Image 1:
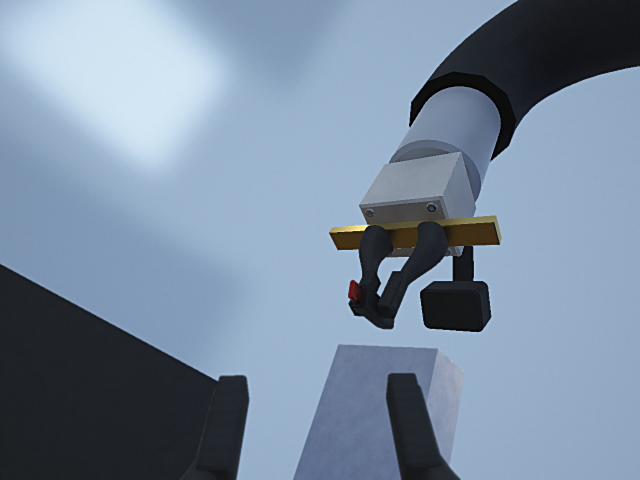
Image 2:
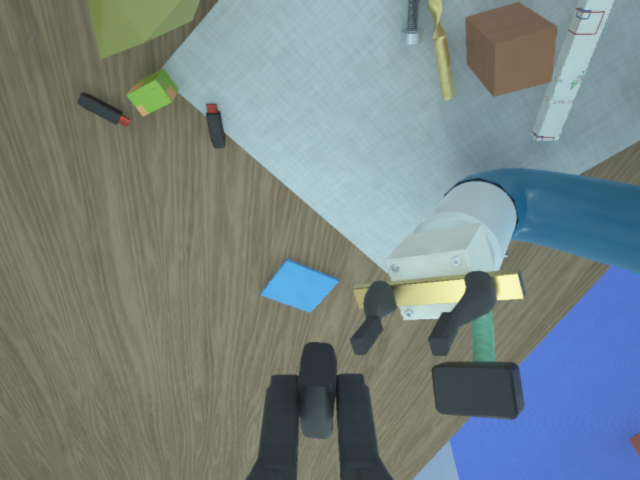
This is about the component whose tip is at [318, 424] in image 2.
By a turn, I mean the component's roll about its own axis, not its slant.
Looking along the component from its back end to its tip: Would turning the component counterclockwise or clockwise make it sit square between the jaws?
Counterclockwise

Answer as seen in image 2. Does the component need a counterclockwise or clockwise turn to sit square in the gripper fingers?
Counterclockwise
